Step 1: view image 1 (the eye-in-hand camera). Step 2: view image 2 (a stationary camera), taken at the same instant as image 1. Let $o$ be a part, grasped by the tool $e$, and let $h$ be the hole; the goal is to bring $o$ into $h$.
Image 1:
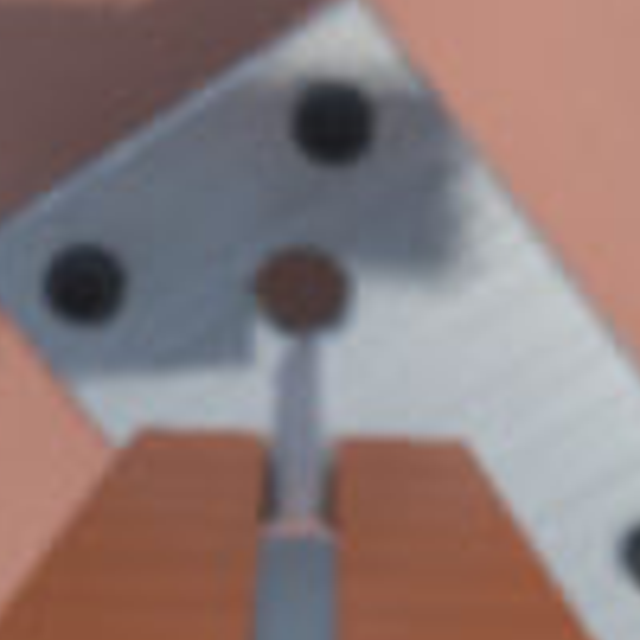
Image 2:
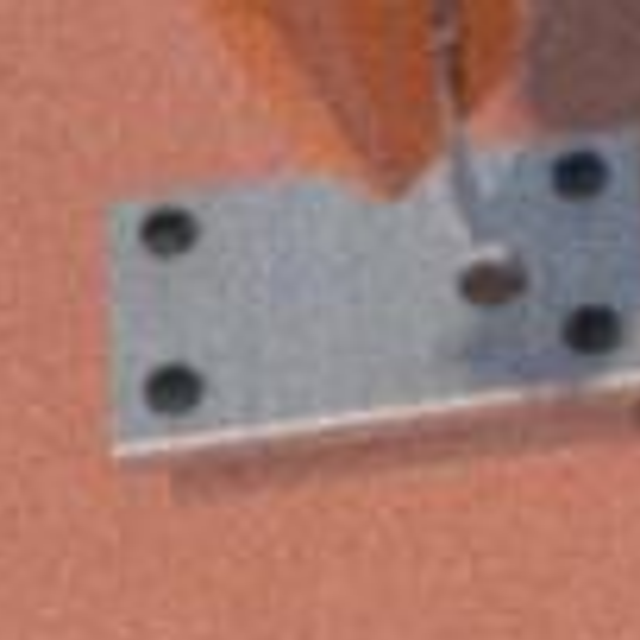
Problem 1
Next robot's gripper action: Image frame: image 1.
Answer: It's lined up and straight, so push it straight in.
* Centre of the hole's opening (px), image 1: (299, 297)
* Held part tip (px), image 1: (306, 331)
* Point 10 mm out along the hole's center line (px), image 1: (296, 381)
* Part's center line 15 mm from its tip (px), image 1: (300, 469)
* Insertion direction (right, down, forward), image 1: [0.04, -0.30, 0.95]
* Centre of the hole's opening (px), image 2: (491, 276)
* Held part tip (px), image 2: (475, 252)
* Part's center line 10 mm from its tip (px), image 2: (450, 166)
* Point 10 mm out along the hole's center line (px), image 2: (466, 191)
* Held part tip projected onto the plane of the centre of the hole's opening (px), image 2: (482, 277)
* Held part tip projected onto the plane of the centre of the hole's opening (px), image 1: (306, 307)
